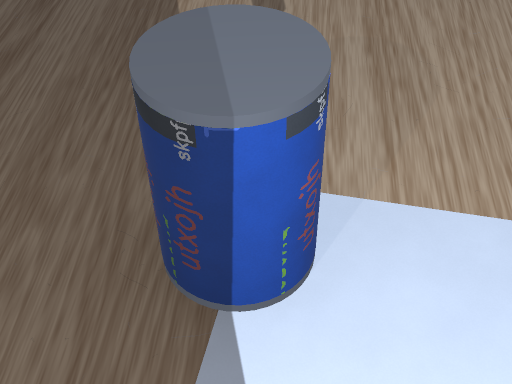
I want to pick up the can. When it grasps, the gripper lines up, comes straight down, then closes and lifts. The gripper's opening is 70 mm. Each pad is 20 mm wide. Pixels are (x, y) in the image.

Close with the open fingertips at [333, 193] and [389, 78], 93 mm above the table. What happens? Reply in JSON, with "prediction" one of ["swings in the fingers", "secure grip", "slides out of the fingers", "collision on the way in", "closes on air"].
{"prediction": "closes on air"}
